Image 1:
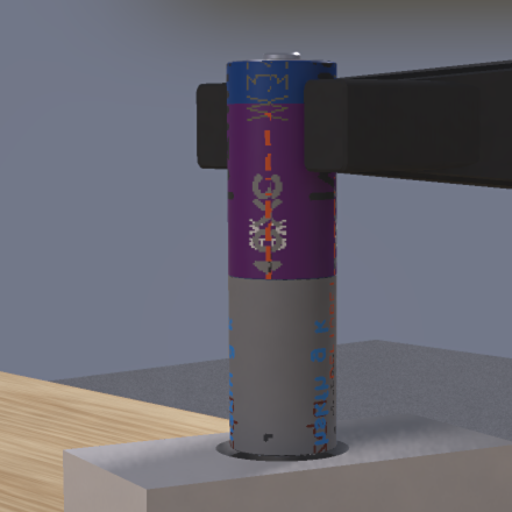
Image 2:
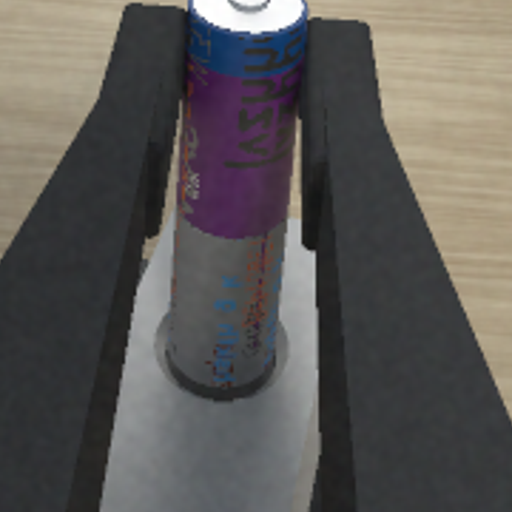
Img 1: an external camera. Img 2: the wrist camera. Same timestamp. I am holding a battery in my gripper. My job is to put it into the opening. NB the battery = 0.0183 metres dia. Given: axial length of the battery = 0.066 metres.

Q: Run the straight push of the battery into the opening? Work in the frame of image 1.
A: Yes. It's lined up and straight, so push it straight in.
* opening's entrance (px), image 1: (282, 447)
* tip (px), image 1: (283, 446)
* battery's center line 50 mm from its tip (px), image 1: (281, 152)
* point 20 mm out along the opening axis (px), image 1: (282, 331)
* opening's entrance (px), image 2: (221, 343)
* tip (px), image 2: (221, 343)
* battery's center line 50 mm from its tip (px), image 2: (241, 88)
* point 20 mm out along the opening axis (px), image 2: (229, 247)
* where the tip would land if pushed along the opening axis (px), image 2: (221, 343)
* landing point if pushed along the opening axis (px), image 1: (283, 447)
